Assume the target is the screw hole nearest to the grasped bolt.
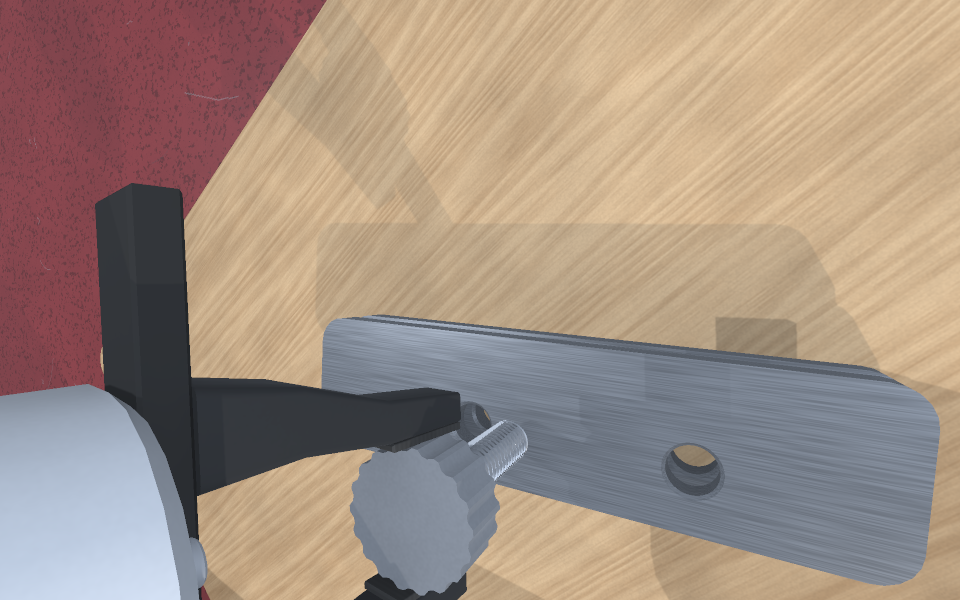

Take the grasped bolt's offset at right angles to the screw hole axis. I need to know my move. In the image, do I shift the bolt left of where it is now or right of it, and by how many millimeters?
Left of it, 16.5 mm
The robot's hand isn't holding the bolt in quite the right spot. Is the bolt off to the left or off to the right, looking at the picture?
It's off to the right.
